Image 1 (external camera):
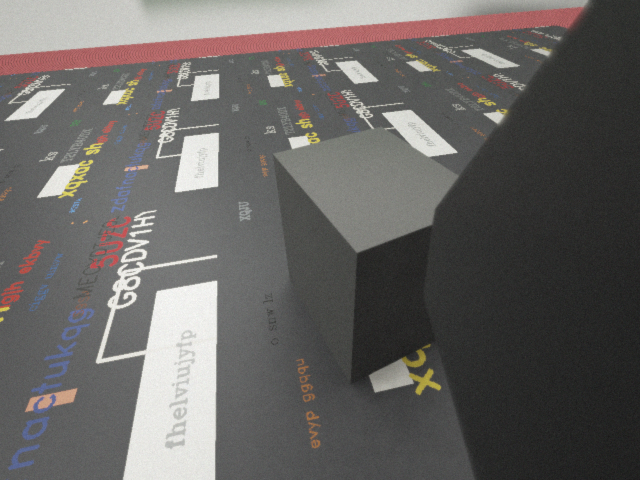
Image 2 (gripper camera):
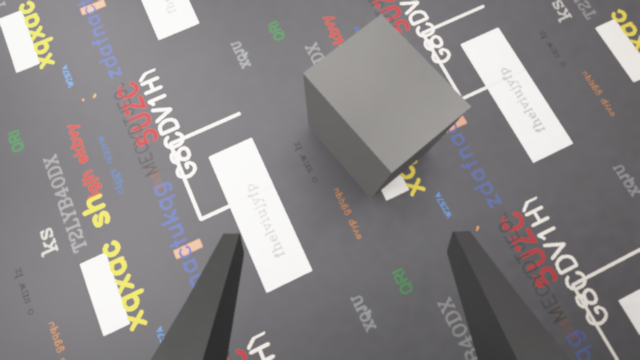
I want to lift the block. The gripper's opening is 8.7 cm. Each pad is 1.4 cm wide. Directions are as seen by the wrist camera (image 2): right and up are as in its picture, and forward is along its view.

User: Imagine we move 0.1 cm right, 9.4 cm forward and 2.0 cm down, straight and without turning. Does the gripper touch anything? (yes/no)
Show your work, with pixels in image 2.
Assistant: Path of the gripper's tip: (345, 241) to (336, 248)
Height above the table: 12.6 cm to 2.9 cm
Nothing is in the way.
Answer: no

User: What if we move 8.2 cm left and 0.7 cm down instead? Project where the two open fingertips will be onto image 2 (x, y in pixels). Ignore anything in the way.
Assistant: (45, 260) and (252, 258)

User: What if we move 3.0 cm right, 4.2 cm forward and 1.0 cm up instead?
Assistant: (314, 211) and (478, 210)

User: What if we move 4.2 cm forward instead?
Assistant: (258, 229) and (422, 228)

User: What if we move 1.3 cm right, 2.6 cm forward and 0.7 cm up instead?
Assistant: (280, 219) and (459, 218)

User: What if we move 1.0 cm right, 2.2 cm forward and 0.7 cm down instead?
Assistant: (272, 249) and (455, 247)

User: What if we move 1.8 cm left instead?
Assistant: (198, 242) and (405, 241)

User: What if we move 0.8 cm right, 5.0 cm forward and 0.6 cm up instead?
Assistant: (275, 216) and (433, 215)
